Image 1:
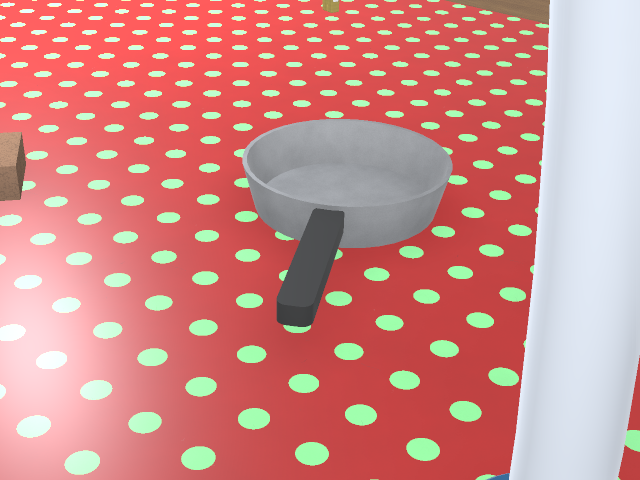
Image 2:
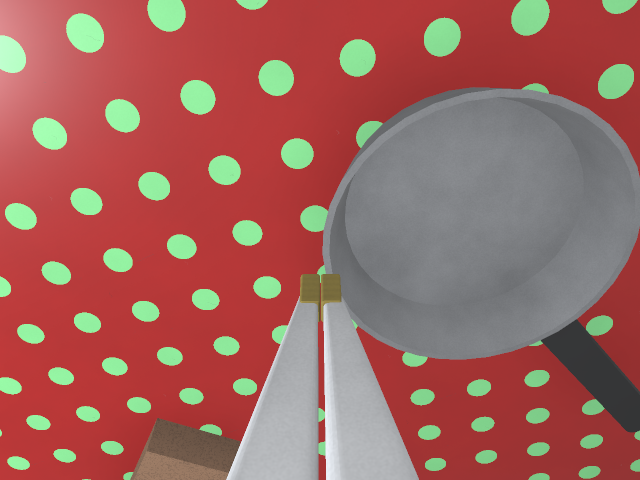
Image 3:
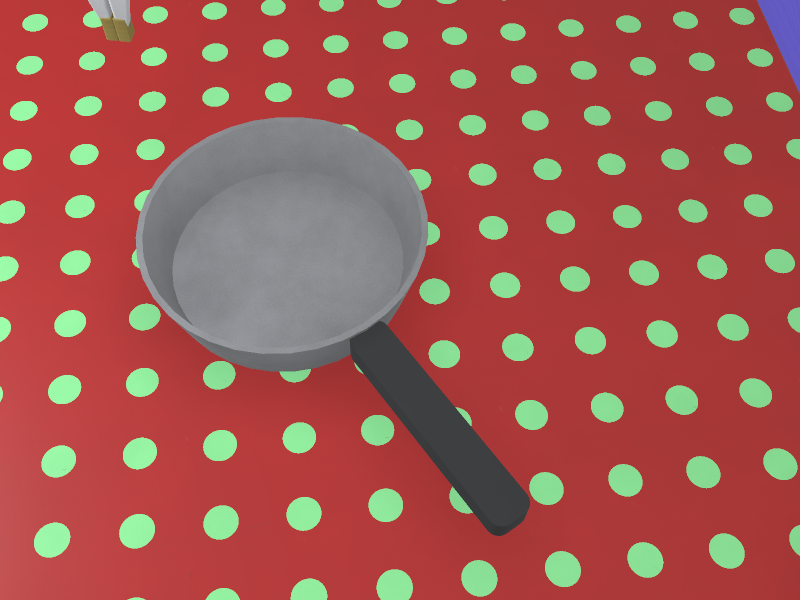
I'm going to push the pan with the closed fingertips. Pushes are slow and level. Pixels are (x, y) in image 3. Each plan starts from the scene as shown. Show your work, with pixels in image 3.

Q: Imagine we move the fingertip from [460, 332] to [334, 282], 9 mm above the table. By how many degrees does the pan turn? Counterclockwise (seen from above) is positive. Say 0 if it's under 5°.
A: Center of mass: [295, 263]
The line of the push goes through the center of mass.
That leaves almost no lever to turn it.
Answer: 0

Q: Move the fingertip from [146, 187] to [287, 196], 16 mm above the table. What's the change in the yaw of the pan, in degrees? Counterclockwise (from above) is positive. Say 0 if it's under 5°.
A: Center of mass: [295, 263]
Looking along the push, its line passes 44 mm left of the center of mass.
Pushing on the left turns it clockwise.
Answer: -27

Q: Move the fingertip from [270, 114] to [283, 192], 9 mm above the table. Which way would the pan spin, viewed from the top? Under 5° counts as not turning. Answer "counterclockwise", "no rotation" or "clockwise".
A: Center of mass: [295, 263]
The line of the push goes through the center of mass.
That leaves almost no lever to turn it.
Answer: no rotation

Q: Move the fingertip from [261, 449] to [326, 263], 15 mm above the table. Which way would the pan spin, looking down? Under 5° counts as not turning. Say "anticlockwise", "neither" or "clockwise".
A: Center of mass: [295, 263]
Looking along the push, its line passes 17 mm right of the center of mass.
Pushing on the right turns it counterclockwise.
Answer: anticlockwise

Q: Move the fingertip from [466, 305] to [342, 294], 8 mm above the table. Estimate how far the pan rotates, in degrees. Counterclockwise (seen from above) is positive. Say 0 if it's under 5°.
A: Center of mass: [295, 263]
Looking along the push, its line passes 15 mm left of the center of mass.
Pushing on the left turns it clockwise.
Answer: -7

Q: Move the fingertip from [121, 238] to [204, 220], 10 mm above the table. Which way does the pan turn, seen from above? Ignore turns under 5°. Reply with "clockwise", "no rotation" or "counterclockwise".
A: Center of mass: [295, 263]
Looking along the push, its line passes 45 mm left of the center of mass.
Pushing on the left turns it clockwise.
Answer: clockwise

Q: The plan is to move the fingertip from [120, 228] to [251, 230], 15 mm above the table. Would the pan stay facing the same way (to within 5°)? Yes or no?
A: Center of mass: [295, 263]
Looking along the push, its line passes 20 mm left of the center of mass.
Pushing on the left turns it clockwise.
Answer: No

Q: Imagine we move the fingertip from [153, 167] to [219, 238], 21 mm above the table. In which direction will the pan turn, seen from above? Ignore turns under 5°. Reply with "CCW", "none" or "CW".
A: Center of mass: [295, 263]
Looking along the push, its line passes 26 mm right of the center of mass.
Pushing on the right turns it counterclockwise.
Answer: CCW
